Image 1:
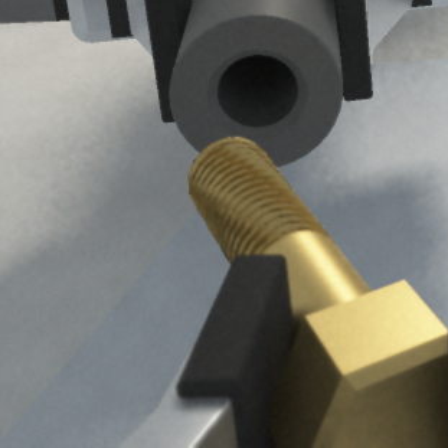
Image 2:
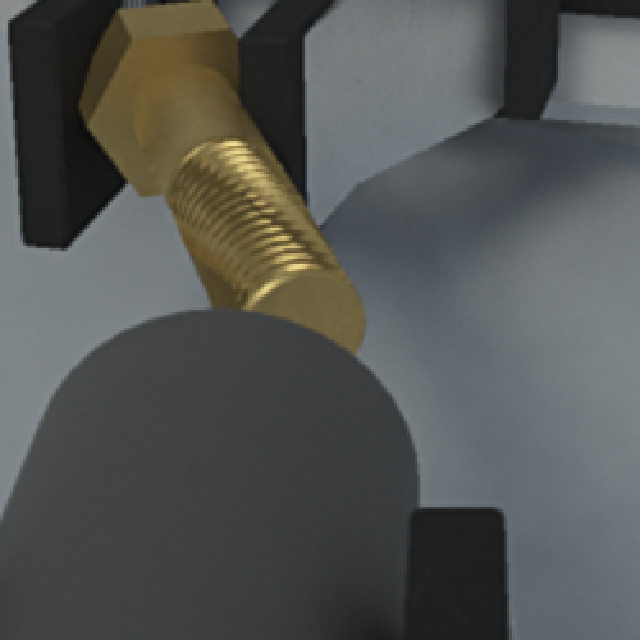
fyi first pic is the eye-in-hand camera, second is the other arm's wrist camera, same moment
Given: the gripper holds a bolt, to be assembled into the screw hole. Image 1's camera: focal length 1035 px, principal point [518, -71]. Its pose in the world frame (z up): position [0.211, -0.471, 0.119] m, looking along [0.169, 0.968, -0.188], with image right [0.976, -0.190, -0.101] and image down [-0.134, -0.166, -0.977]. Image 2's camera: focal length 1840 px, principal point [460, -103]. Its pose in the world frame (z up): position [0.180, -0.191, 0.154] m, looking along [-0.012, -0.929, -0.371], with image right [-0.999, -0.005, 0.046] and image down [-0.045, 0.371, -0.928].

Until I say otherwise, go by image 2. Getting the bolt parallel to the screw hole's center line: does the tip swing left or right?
left
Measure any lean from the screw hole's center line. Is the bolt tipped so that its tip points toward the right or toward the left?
Its tip points toward the right.
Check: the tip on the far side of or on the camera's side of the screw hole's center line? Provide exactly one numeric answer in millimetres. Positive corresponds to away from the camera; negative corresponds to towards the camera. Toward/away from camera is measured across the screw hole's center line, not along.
0
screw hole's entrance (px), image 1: [257, 95]
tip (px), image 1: [227, 173]
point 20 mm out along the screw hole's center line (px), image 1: [252, 152]
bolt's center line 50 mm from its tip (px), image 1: [359, 369]
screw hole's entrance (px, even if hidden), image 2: [226, 480]
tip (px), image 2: [302, 334]
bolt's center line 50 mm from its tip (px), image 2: [187, 116]
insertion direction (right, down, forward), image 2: [0.00, 0.27, -0.96]
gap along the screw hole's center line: 24 mm
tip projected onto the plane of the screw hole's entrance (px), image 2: [275, 494]
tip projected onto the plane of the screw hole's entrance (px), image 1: [236, 104]
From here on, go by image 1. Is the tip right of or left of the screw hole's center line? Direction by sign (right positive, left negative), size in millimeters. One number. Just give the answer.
-3
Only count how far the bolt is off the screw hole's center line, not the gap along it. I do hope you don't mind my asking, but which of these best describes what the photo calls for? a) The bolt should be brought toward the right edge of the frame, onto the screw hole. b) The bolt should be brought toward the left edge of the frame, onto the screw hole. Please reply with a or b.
a
